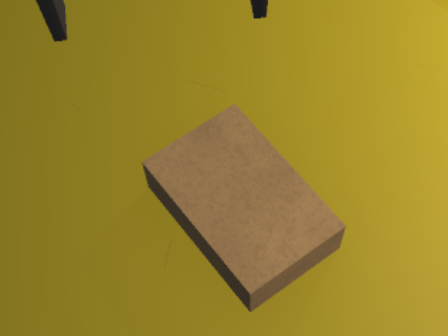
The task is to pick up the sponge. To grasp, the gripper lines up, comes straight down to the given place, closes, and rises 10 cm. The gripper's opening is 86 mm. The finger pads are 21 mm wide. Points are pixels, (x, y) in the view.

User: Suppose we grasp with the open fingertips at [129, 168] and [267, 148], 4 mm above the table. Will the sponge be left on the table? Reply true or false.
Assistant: true
